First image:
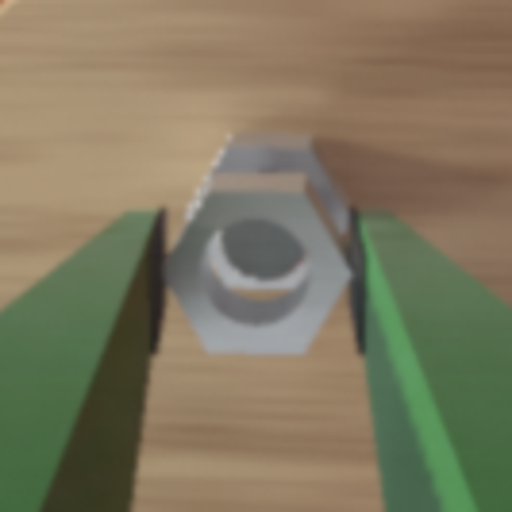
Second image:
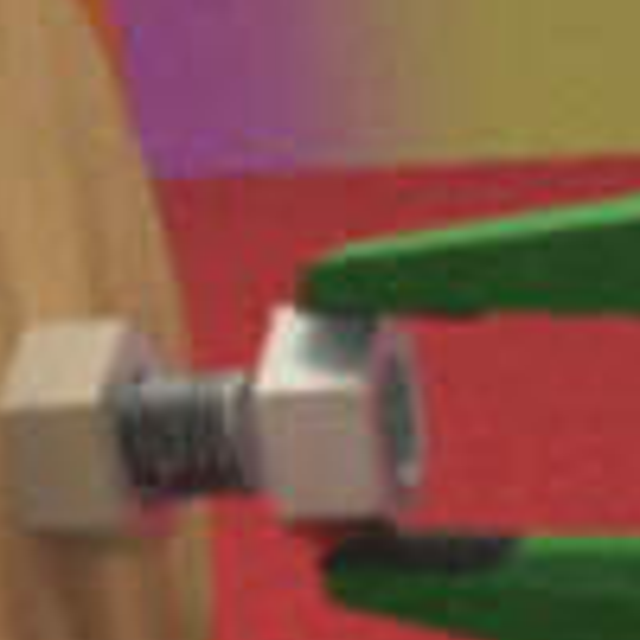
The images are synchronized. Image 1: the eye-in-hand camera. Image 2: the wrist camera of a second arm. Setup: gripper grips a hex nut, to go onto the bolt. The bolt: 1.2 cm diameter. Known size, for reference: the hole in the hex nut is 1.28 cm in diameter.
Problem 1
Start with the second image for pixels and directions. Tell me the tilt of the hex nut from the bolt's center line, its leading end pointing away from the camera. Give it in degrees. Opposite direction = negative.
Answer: 0
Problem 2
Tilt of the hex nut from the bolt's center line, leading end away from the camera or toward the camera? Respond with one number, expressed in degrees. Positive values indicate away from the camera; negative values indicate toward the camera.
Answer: 0
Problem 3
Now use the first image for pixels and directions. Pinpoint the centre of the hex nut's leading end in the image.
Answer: (260, 249)
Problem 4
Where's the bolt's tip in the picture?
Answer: (263, 238)
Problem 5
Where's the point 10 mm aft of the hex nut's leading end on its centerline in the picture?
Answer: (255, 272)
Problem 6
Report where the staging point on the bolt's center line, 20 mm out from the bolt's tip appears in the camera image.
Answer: (252, 285)
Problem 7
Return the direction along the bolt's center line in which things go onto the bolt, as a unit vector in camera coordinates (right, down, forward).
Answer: [0.06, -0.12, 0.99]
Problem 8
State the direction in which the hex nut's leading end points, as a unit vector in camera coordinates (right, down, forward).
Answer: [0.06, -0.12, 0.99]
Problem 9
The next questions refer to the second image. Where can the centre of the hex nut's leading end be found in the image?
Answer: (291, 431)
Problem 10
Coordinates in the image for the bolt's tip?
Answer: (253, 433)
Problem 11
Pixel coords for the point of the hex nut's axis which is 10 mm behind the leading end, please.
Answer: (395, 425)
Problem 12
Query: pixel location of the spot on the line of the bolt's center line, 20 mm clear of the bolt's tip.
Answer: (461, 421)
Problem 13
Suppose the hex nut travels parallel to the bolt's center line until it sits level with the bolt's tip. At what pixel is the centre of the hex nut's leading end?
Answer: (252, 433)
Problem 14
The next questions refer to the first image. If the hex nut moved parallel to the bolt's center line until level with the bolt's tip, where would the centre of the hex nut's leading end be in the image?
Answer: (262, 241)
